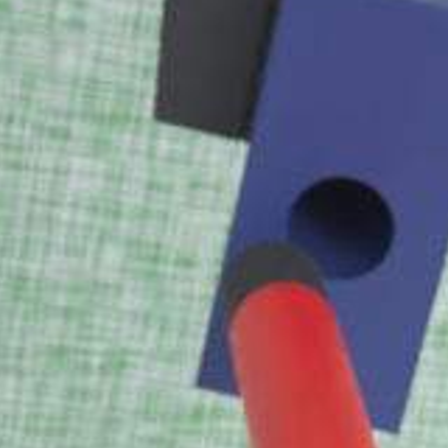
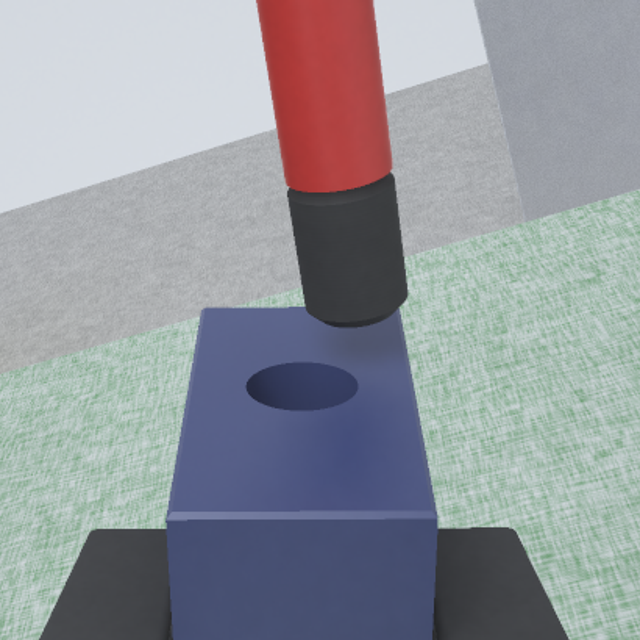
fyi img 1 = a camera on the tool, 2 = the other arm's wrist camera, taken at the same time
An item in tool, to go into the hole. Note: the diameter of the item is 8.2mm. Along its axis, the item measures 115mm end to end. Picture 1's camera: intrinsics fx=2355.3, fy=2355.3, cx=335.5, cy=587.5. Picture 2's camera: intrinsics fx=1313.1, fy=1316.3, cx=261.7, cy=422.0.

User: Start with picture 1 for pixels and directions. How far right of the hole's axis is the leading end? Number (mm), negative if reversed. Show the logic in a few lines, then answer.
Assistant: Leading end at x=271, y=285, hole at x=340, y=229
Gap along the axis ≈ 4.4 mm
Pushed straight in, it lands at x=274, y=268
Its miss has a component of 59.4 px left
Scale that way ≈ 12.27 px/mm
Offset = 59.4 / 12.27 = 4.8 mm
Answer: -4.8

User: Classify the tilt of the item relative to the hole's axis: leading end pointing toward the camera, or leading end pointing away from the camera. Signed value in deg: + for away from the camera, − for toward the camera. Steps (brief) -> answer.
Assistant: Leading end at x=271, y=285
30 mm back along its center line: x=307, y=427
If it were straight, that would be at x=243, y=428
The difference has a component of 9.3 px toward the camera
At about 13.41 px/mm, that's 9.3 / 13.41 = 0.7 mm
Its rear end leans asin(0.7 / 30) = 1° that way, so its leading end points away from the camera
Answer: +1

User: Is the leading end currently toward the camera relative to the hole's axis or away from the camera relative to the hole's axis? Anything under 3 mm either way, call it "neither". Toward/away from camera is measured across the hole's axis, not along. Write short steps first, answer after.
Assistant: Picture 1: leading end at x=271, y=285, hole at x=340, y=229
Picture 2: leading end at x=358, y=310, hole at x=302, y=385
Let g be the gap along the axis, d the offset away from picture 1's camera, and s the offset to the right in picture 1
s ≈ -4.8 mm
In picture 1 it looks 5.1 mm out along the axis: 0.31 g + 0.95 d + 0.04 s = 5.1
In picture 2 it looks 5.9 mm out along the axis: 0.9 g + 0.43 d - 0.04 s = 5.9
Solving: g = 4.4 mm, d = 4.1 mm
Answer: away

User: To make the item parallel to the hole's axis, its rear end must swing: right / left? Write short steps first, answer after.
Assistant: Leading end at x=271, y=285
30 mm back along its center line: x=307, y=427
If it were straight, that would be at x=243, y=428
The difference has a component of 63.0 px right
At about 14.52 px/mm, that's 63.0 / 14.52 = 4.3 mm
Its rear end leans asin(4.3 / 30) = 8° that way, so its leading end points left
Answer: left
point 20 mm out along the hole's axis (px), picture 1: x=330, y=312
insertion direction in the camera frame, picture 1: [0.04, -0.44, 0.90]
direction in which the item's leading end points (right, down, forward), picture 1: [-0.11, -0.44, 0.89]
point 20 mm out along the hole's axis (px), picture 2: x=300, y=131
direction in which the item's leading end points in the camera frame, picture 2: [0.16, 0.86, 0.48]
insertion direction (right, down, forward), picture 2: [0.02, 0.89, 0.46]
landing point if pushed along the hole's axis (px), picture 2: x=357, y=361

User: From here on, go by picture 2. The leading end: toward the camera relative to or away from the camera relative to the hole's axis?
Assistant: away

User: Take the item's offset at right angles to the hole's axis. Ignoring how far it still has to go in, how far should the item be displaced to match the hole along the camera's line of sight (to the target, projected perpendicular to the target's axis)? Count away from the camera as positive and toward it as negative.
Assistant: -4.6 mm
